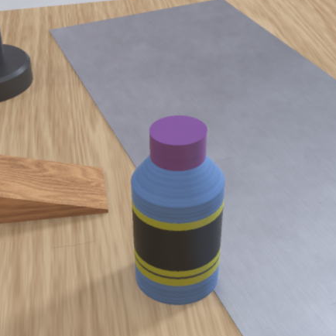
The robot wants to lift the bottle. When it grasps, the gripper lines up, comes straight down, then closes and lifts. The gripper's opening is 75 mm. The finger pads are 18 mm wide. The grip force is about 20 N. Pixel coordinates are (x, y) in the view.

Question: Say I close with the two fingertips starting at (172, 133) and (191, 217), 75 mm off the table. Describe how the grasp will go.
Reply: It's held firmly, and lifts cleanly.
